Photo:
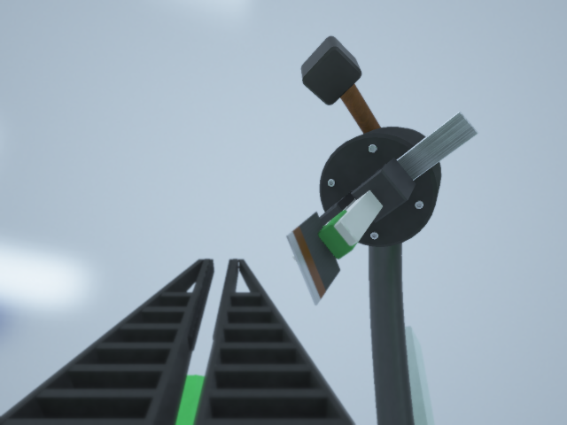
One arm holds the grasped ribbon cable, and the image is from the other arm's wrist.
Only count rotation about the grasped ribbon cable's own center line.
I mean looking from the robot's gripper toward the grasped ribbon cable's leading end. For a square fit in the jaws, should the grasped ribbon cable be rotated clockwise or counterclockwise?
Clockwise
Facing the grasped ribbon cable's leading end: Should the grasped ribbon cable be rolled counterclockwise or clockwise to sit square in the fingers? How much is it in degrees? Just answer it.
Counterclockwise, 19 degrees
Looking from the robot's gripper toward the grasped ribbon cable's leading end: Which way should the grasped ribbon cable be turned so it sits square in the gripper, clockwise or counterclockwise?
Clockwise
